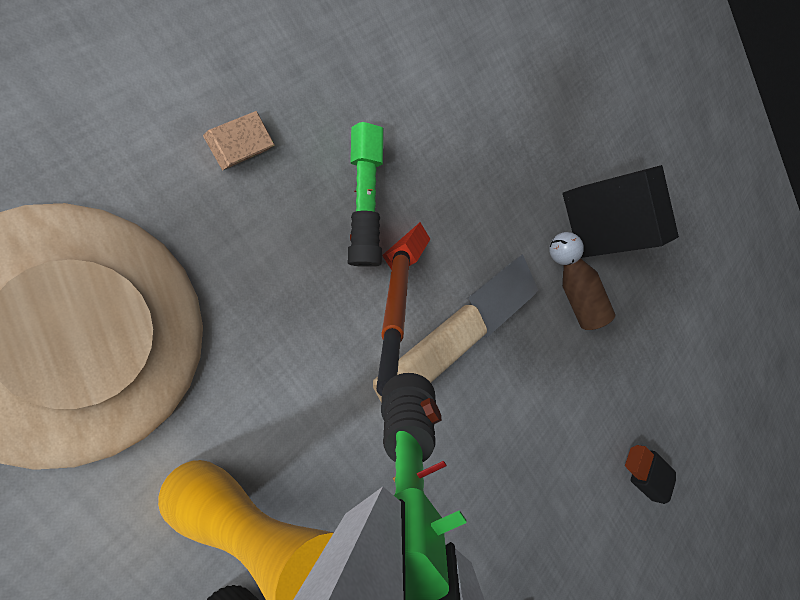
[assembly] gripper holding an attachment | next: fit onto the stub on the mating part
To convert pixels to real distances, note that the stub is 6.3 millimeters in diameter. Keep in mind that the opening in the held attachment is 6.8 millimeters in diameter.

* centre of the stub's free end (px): (386, 388)
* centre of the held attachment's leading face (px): (408, 395)
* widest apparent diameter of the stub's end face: 20 px
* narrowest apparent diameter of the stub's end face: 17 px
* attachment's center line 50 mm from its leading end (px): (410, 513)
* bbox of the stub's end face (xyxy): [376, 380, 396, 397]
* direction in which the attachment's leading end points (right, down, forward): [0.00, -0.39, 0.92]
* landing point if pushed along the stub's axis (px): (408, 389)
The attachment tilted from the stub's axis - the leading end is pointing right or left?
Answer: left
